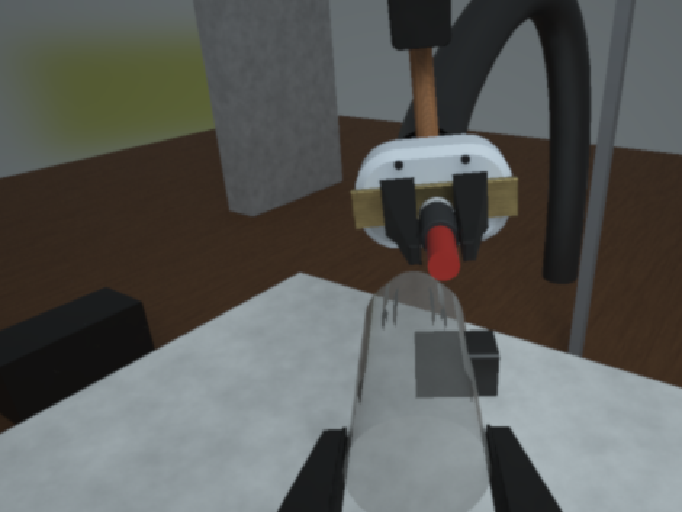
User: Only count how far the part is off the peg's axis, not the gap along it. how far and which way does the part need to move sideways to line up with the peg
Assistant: 12.0 mm right
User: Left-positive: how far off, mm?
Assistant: 12.0 mm
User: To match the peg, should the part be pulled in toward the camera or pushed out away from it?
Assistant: Pushed out
